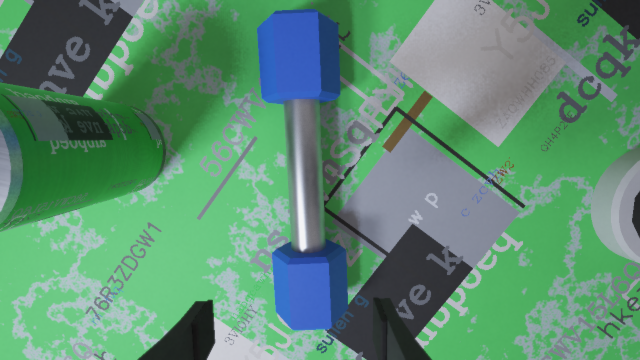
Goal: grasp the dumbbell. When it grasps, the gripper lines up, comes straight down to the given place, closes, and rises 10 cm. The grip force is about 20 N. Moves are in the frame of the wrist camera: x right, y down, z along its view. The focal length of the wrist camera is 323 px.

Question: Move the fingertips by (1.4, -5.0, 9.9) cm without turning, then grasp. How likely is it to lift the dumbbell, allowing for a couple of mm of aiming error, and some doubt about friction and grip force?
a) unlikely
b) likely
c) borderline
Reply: b

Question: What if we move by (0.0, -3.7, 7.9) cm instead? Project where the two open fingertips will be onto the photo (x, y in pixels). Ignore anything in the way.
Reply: (255, 205) and (352, 204)

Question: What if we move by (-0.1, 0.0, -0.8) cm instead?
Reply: (205, 330) and (374, 327)

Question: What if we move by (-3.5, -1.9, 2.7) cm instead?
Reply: (157, 253) and (286, 251)

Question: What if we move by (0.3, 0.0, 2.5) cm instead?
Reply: (240, 296) and (371, 295)

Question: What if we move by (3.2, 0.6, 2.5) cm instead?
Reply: (302, 311) and (433, 309)

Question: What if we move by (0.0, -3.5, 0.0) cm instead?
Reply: (214, 228) and (372, 226)

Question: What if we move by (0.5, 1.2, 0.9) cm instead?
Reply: (234, 341) and (381, 339)

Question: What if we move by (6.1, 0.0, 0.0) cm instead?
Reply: (374, 320) and (532, 318)
